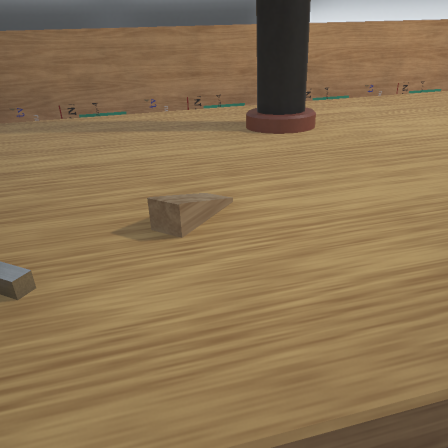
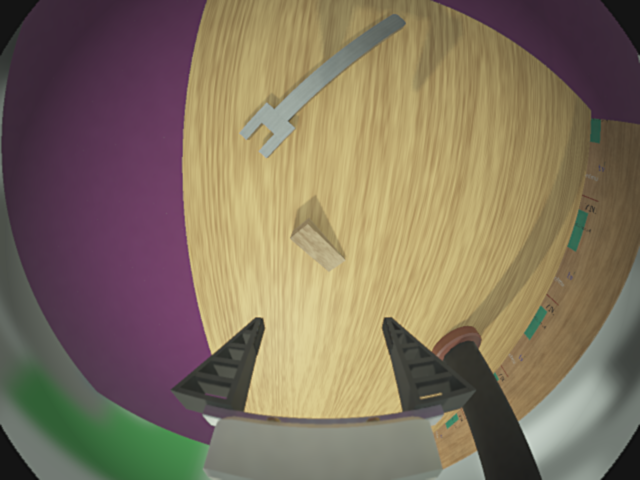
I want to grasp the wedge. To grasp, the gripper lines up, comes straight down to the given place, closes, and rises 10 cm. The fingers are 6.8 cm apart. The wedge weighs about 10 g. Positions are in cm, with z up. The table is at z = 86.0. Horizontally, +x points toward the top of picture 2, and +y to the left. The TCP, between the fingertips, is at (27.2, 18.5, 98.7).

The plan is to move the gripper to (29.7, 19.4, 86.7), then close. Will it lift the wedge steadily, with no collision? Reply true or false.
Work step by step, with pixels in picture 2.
Open fingertips: (280, 218) and (348, 218)
Their height above the table: 0.7 cm
Way in: clear.
The fingers overlap it by 1.4 cm from their tips.
They only catch its edge, so the first finger pushes it aside.
Answer: false
